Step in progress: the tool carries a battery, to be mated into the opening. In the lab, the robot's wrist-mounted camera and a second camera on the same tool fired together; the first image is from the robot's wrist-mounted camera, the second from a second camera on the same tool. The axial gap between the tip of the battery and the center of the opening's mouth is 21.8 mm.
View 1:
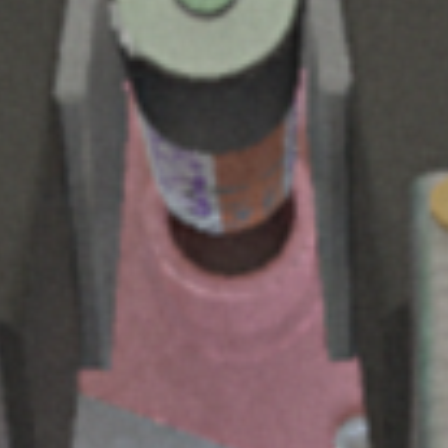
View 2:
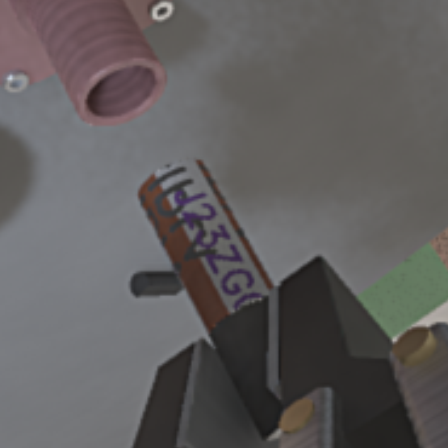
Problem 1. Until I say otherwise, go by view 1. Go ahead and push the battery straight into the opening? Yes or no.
Yes. It's lined up and straight, so push it straight in.

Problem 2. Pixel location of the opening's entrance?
[230, 207]

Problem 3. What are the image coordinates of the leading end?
[223, 157]

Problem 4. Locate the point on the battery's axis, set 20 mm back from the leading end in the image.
[218, 102]

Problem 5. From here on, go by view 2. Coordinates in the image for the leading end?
[171, 181]

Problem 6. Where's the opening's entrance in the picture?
[123, 95]

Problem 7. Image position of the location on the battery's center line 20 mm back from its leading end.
[219, 269]

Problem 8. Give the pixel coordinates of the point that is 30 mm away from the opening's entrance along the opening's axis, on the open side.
[190, 216]

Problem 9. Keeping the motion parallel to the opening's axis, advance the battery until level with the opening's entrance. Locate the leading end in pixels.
[124, 95]

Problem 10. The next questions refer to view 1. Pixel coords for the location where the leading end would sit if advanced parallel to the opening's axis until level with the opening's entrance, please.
[229, 205]
